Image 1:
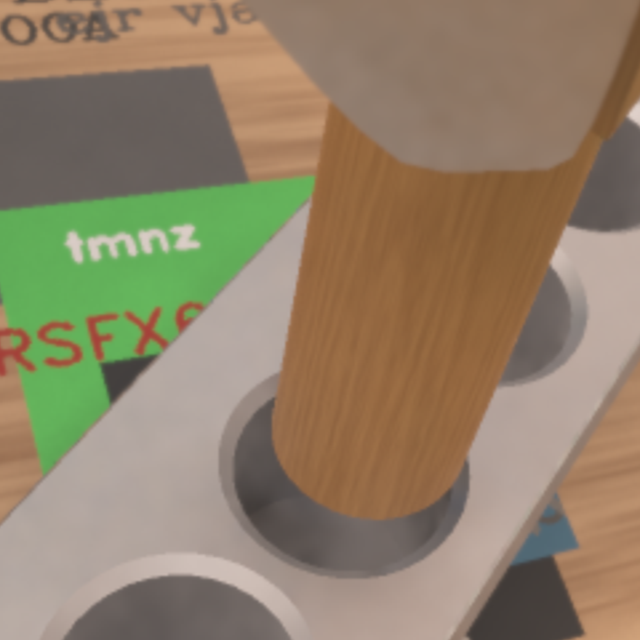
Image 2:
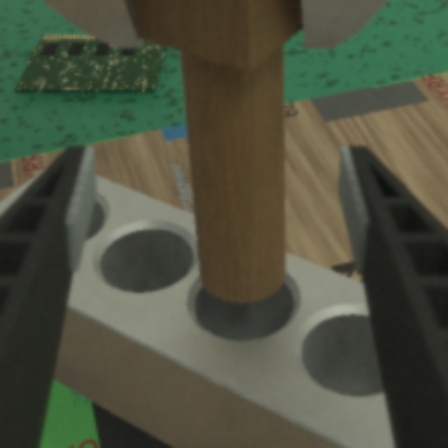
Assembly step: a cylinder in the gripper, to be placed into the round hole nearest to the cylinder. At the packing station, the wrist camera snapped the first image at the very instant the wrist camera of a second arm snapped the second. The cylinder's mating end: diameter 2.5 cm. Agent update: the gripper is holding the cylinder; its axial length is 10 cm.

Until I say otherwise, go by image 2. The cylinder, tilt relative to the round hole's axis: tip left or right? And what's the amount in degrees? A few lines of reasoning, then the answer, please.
Tip at [242, 276]
50 mm back along its center line: [235, 135]
If it were straight, that would be at [233, 135]
The difference has a component of 2.3 px right
At about 3.88 px/mm, that's 2.3 / 3.88 = 0.6 mm
Its upper end leans asin(0.6 / 50) = 1° that way, so its tip points left
Answer: Left, 1 deg
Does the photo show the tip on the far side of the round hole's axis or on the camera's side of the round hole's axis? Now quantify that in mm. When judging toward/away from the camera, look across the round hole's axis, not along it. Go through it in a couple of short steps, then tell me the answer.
Image 2: tip at [242, 276], round hole at [243, 298]
Image 1: tip at [368, 439], round hole at [346, 464]
Let g be the gap along the axis, d the offset away from image 2's camera, and s the offset to the right in image 2
s ≈ 0.2 mm
In image 2 it looks 6.2 mm out along the axis: 0.71 g + 0.71 d = 6.2
In image 1 it looks 1.8 mm across the axis (right is positive): 0.96 d + 0.29 s = 1.8
Solving: g = 6.9 mm, d = 1.8 mm
Answer: Far side, 1.8 mm
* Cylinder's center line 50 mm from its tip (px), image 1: [444, 188]
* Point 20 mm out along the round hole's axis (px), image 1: [369, 383]
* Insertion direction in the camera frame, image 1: [-0.26, 0.52, 0.81]
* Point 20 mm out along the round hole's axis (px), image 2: [240, 247]
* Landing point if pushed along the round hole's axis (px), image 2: [244, 293]
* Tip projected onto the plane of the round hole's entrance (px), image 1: [360, 466]
